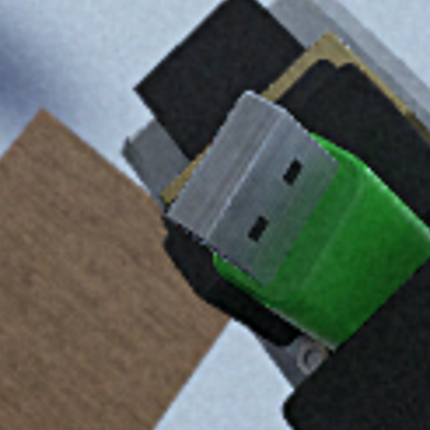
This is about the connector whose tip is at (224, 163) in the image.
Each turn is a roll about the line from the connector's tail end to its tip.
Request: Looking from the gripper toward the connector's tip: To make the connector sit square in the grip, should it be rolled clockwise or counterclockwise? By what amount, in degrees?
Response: Counterclockwise, 17°

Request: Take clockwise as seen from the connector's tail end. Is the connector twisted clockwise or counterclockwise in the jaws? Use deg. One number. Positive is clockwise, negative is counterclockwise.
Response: +17
